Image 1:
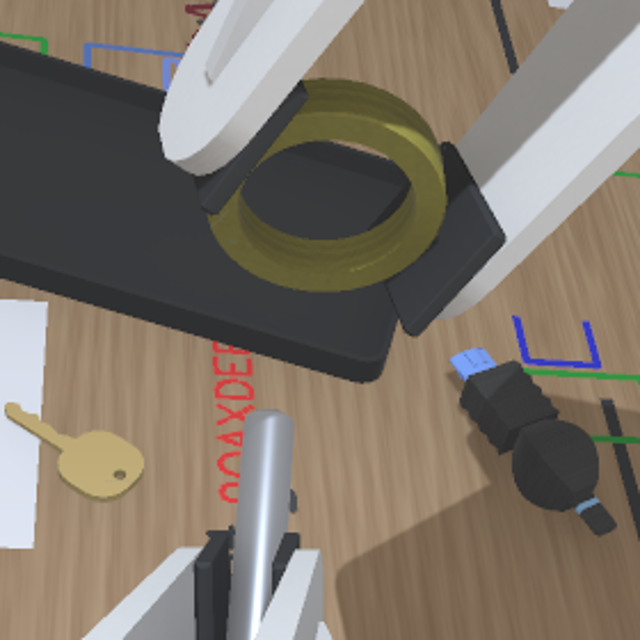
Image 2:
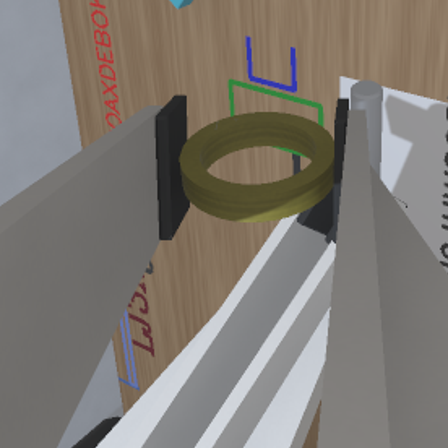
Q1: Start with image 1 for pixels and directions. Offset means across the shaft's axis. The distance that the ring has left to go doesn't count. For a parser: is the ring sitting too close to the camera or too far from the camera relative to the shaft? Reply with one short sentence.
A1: It is too close to the camera.

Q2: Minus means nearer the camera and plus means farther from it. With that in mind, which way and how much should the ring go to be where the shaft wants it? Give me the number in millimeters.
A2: +33.5 mm

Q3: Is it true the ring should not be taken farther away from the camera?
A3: No

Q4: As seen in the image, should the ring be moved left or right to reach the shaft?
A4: Left

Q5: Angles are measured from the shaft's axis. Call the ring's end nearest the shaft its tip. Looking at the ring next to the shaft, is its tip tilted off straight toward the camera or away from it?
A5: Its tip is tilted off toward the camera.

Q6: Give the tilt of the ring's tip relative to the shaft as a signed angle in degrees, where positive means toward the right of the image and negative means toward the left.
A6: +4°

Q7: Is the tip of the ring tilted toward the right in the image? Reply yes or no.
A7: yes

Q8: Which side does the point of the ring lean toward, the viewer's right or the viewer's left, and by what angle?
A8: The viewer's right, 4°
